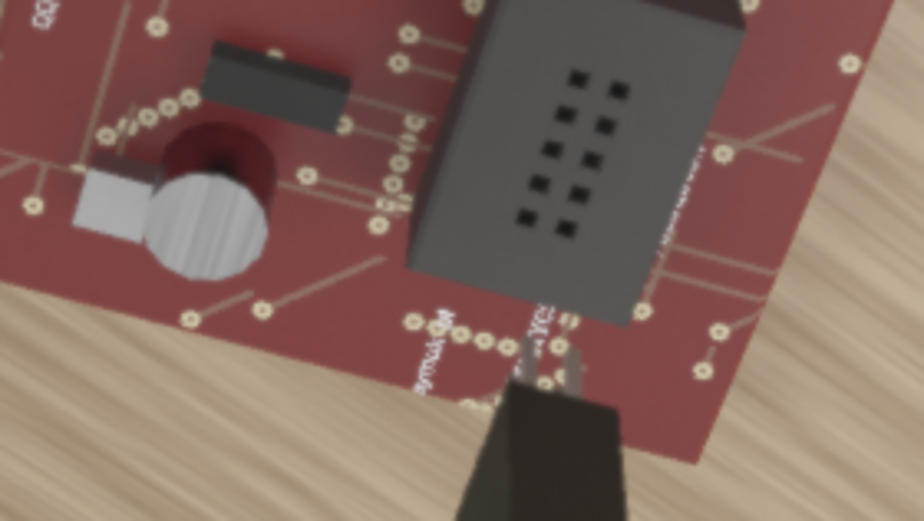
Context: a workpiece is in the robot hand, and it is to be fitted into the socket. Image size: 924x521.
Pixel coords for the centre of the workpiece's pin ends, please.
(520, 422)
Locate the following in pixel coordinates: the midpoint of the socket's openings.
(572, 156)
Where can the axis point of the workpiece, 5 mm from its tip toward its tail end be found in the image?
(521, 483)
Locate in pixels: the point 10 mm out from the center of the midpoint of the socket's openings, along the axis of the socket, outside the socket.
(574, 257)
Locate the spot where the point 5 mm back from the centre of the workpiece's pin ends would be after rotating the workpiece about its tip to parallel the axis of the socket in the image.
(519, 485)
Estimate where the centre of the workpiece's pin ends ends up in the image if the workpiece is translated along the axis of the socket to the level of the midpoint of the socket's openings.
(522, 269)
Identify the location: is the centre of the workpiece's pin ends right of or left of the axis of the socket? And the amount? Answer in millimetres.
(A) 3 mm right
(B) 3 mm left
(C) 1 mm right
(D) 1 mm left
B
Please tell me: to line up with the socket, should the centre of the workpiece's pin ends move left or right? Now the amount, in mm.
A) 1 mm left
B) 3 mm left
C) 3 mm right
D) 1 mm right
C
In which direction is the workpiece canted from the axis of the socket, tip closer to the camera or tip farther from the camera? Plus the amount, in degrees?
2 degrees farther
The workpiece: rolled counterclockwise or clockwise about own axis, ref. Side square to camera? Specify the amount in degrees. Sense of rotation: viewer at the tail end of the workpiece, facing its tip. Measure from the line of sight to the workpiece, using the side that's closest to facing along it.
19 degrees clockwise
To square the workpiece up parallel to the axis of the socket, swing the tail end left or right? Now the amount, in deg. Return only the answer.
1 degree left
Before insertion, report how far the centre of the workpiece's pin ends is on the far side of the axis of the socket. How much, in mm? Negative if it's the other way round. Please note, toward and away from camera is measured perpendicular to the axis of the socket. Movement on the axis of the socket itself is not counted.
+8
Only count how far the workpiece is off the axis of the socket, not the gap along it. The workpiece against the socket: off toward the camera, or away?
away
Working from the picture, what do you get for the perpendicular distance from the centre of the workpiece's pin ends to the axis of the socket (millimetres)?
9
